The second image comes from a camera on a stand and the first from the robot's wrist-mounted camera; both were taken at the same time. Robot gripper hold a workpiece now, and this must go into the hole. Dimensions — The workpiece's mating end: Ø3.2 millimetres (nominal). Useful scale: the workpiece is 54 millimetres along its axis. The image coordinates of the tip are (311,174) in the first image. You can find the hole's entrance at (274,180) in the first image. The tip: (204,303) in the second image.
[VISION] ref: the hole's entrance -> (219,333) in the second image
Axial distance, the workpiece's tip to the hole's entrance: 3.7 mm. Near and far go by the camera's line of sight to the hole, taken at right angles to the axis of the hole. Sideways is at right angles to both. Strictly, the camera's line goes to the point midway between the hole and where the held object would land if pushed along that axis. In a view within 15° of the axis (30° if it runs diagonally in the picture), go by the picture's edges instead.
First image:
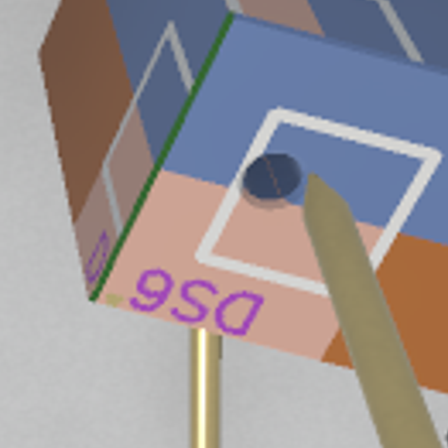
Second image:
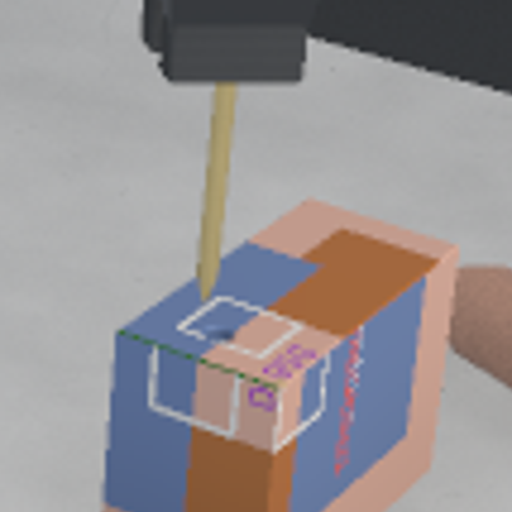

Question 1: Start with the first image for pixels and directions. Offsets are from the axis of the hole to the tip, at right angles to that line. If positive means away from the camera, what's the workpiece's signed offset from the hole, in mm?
-2.0 mm
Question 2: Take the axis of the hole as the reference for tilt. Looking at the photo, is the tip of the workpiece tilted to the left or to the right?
To the right.
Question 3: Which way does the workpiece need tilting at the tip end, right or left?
Left
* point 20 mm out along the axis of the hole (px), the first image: (338,346)
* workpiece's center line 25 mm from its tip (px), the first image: (394,401)
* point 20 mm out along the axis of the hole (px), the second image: (230,210)
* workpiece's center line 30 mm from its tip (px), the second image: (222,119)
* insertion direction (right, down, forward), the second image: [-0.07, 0.92, 0.38]
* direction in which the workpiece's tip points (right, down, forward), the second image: [-0.07, 0.91, 0.40]
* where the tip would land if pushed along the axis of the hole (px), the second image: (202,325)
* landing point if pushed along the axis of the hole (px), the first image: (300,148)
